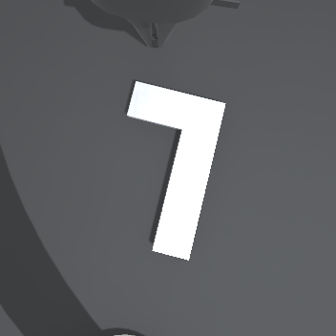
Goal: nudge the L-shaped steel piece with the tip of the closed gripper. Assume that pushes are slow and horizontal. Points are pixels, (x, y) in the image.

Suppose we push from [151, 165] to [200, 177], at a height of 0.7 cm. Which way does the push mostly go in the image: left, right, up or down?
right

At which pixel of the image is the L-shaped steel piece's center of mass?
[180, 155]

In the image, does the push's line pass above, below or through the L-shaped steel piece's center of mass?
Below it

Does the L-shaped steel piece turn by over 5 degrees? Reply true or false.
true
